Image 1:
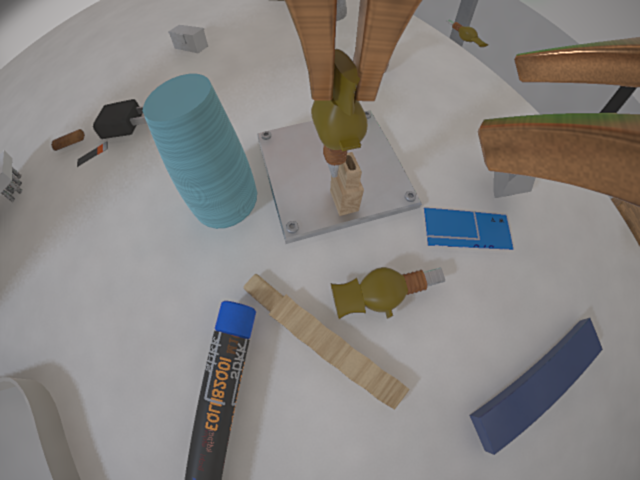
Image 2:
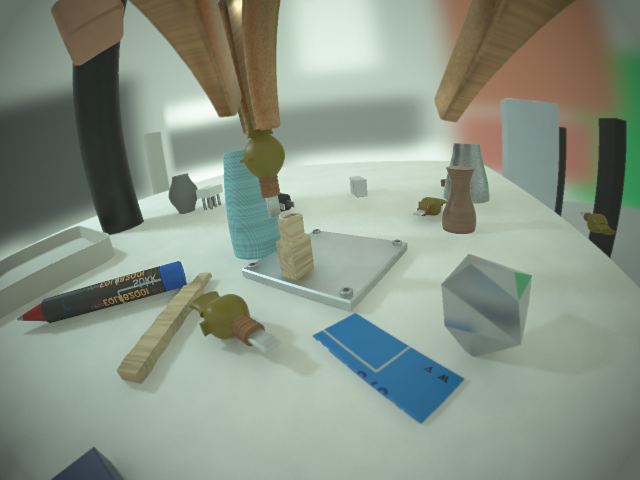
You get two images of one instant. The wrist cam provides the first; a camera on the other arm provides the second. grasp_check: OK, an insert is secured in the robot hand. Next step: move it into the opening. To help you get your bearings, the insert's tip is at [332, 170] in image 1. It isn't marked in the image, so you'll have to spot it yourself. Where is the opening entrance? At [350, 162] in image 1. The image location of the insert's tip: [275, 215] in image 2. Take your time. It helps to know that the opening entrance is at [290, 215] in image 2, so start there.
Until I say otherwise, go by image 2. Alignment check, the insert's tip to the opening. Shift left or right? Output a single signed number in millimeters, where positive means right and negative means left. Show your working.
Lower end at [275, 215], opening at [290, 215]
Gap along the axis ≈ 0.3 mm
Pushed straight in, it lands at [275, 215]
Its miss has a component of 14.7 px left
Scale that way ≈ 1.86 px/mm
Offset = 14.7 / 1.86 = 7.9 mm
Answer: 7.9

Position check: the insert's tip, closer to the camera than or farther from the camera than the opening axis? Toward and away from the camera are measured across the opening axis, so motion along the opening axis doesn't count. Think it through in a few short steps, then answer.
Image 2: lower end at [275, 215], opening at [290, 215]
Image 1: lower end at [332, 170], opening at [350, 162]
Let g be the gap along the axis, d the offset away from image 2's camera, and s the offset to the right in image 2
s ≈ -7.9 mm
In image 2 it looks 1.4 mm out along the axis: 0.97 g + 0.25 d + 0.01 s = 1.4
In image 1 it looks -6.9 mm across the axis (right is positive): -0.95 d + 0.31 s = -6.9
Solving: g = 0.3 mm, d = 4.7 mm
Answer: farther

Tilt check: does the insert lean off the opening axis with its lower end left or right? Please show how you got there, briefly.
Lower end at [275, 215]
30 mm back along its center line: [265, 161]
If it were straight, that would be at [267, 160]
The difference has a component of 2.0 px left
At about 1.92 px/mm, that's 2.0 / 1.92 = 1.0 mm
Its top leans asin(1.0 / 30) = 2° that way, so its lower end points right
Answer: right

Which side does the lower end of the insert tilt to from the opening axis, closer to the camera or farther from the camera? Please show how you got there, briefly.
If it were straight, the insert would be seen about 76° from end-on
It's seen about 73° from end-on
Its top leans 76 - 73 = 3° closer to the camera, so its lower end points farther from the camera
Answer: farther

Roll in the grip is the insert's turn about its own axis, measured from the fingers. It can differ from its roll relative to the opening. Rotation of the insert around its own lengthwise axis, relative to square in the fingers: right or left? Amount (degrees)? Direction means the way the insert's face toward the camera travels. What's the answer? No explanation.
right, 16°
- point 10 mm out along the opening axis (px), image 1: [352, 148]
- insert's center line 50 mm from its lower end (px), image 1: [343, 80]
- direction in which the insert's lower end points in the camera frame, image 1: [-0.03, 0.35, 0.94]
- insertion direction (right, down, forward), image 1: [-0.01, 0.40, 0.92]
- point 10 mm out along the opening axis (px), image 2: [287, 197]
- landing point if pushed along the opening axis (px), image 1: [332, 170]

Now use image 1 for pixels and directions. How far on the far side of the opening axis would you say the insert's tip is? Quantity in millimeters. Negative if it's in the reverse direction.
-5.7

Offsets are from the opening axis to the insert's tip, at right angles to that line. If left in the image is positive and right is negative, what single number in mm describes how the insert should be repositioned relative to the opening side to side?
-7.2 mm

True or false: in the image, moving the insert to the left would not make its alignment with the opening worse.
False

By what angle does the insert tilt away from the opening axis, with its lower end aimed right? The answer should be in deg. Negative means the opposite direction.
-2
